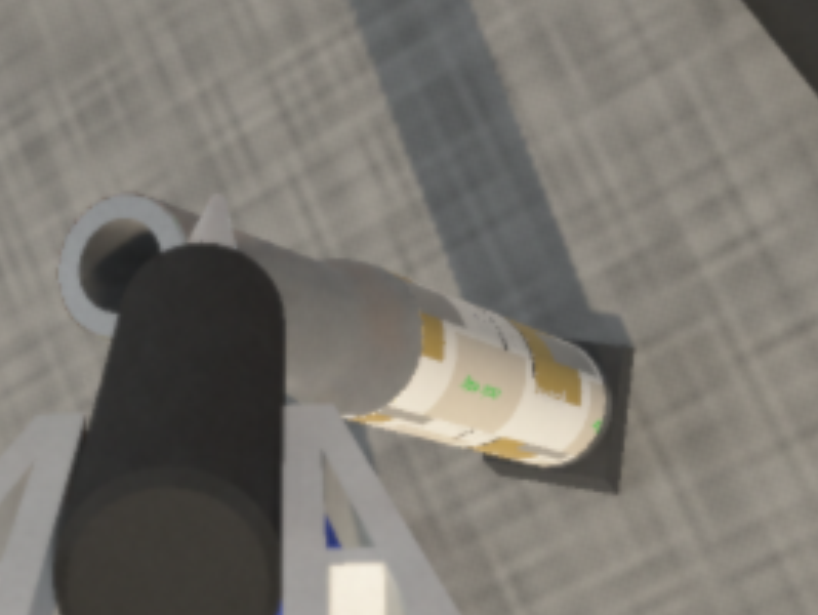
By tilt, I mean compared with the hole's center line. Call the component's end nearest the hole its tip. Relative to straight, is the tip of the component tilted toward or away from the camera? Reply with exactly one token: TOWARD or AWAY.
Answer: AWAY
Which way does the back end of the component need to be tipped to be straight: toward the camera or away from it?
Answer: The back end needs to be tipped away from the camera.
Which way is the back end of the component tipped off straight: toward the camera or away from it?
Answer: The back end is tipped toward the camera.
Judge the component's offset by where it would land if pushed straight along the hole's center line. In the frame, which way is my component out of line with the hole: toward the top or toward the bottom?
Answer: top
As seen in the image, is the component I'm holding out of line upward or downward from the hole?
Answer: upward
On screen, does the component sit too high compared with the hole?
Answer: Yes
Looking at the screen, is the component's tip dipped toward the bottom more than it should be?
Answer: No
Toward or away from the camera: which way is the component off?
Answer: Toward the camera
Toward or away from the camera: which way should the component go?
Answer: Away from the camera
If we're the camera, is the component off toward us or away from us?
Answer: toward us
